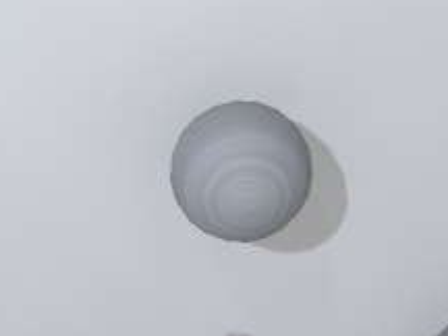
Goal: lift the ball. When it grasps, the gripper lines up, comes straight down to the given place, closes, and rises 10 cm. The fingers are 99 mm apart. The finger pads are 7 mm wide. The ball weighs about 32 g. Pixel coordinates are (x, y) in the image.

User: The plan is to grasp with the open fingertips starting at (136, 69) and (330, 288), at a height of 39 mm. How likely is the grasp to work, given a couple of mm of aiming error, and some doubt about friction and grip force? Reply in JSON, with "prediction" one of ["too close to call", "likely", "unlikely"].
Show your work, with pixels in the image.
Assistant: Way in: clear.
The fingers overlap it by 7 mm from their tips.
They meet a corner or a slope.
That's too steep for friction to hold.
Answer: {"prediction": "unlikely"}
